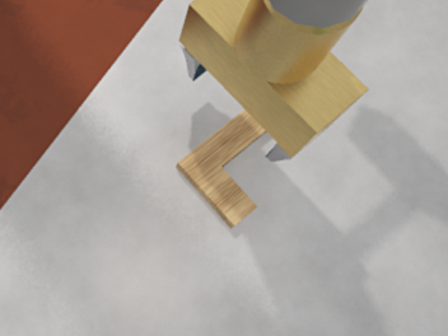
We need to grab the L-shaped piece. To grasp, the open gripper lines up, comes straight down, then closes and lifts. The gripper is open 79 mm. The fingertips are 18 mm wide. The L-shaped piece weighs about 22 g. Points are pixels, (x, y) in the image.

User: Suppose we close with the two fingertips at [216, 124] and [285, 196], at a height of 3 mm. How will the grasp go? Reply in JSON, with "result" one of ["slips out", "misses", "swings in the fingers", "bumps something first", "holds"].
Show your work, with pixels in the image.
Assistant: Way in: clear.
The fingers overlap it by 8 mm from their tips.
Width at the pads: 23 mm
Once gripped, the pads press on it head-on.
Weight: about 22 g
Center of mass: [234, 151], 11 mm horizontally from the middle of where it's gripped
The pads can hold that.
Answer: {"result": "holds"}
